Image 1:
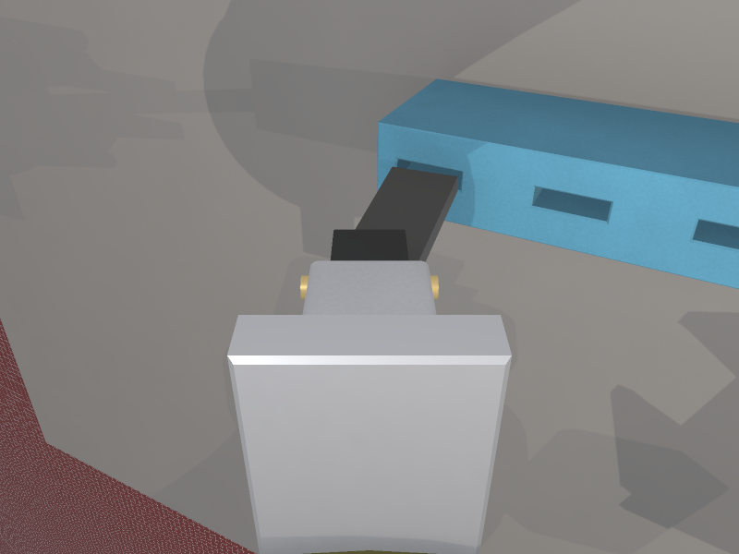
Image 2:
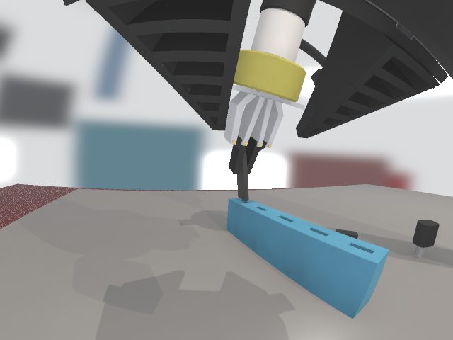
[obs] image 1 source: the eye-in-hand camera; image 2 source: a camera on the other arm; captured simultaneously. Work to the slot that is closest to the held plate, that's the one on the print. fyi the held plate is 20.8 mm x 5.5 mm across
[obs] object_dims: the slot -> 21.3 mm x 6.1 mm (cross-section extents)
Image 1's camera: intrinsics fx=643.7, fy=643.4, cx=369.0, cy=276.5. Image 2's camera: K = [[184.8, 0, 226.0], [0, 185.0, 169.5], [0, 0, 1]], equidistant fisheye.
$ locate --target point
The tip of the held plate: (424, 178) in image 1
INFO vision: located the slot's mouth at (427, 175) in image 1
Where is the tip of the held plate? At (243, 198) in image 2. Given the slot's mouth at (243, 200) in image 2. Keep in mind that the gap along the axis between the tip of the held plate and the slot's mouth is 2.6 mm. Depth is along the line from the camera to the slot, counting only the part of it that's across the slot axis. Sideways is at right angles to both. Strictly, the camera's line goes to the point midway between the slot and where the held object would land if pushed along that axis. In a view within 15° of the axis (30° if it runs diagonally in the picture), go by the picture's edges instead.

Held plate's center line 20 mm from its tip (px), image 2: (242, 185)

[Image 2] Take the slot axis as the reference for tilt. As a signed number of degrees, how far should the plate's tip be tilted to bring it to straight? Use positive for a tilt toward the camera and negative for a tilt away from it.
+10°
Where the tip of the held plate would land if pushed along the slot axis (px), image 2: (243, 200)

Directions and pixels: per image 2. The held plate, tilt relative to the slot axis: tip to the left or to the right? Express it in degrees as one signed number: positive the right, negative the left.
6
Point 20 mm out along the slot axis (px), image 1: (401, 201)
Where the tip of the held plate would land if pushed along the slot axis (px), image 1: (428, 175)
